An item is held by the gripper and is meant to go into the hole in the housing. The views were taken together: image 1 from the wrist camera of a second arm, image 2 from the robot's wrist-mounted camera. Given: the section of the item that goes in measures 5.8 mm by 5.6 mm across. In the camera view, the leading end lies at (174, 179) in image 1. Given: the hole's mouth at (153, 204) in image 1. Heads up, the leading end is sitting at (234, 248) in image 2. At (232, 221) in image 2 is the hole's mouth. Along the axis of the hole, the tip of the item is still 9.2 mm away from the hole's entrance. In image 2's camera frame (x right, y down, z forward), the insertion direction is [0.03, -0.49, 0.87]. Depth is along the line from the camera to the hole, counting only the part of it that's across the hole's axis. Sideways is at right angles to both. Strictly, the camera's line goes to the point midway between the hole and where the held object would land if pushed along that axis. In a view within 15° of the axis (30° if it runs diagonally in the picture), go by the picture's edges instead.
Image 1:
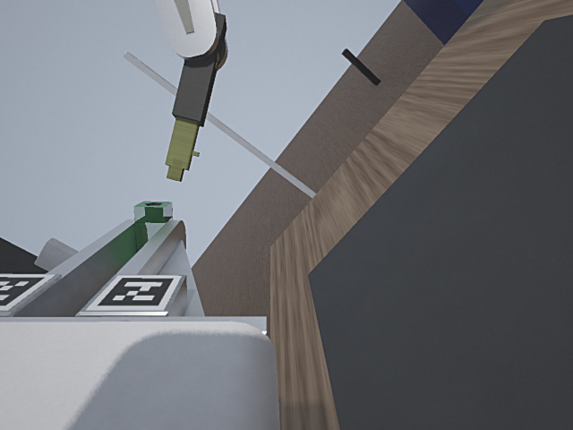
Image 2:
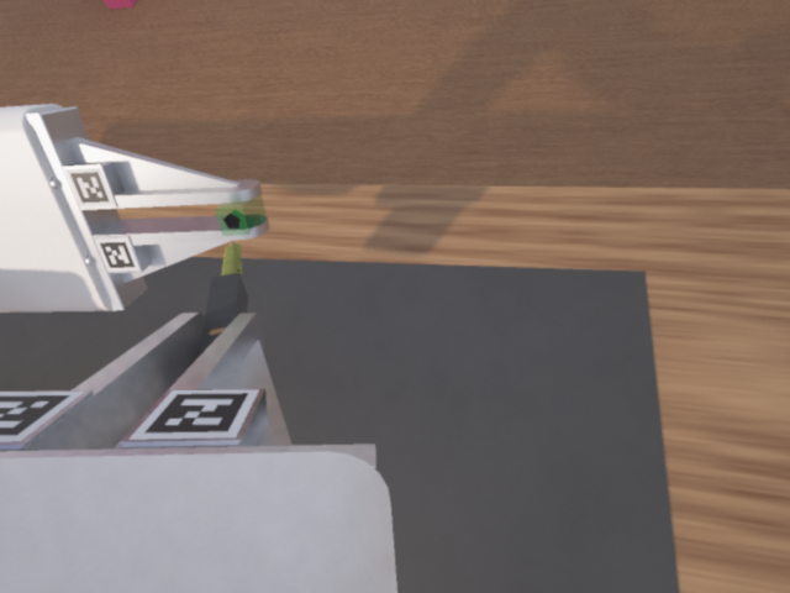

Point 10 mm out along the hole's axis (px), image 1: (152, 178)
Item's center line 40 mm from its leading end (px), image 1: (198, 80)
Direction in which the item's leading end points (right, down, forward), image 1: [-0.22, 0.97, -0.02]
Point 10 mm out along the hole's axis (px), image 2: (222, 231)
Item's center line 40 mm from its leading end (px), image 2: (226, 319)
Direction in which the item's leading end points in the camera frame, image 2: [-0.21, -0.64, 0.74]
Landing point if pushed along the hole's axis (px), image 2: (242, 239)
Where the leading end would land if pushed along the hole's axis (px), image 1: (175, 203)
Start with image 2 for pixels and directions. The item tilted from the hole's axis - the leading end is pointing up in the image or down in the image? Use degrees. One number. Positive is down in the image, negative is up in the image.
-11
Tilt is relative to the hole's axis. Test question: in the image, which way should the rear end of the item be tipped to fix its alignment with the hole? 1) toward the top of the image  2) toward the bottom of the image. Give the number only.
1
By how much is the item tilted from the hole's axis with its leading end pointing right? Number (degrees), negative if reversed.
-14
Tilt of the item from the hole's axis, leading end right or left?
Left
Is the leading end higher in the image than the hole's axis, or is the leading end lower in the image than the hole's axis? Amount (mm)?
Lower, 7.2 mm
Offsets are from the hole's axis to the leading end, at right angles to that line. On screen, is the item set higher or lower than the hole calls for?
lower
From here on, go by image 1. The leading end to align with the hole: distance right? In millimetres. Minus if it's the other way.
-7.8
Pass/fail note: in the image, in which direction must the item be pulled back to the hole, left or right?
Left
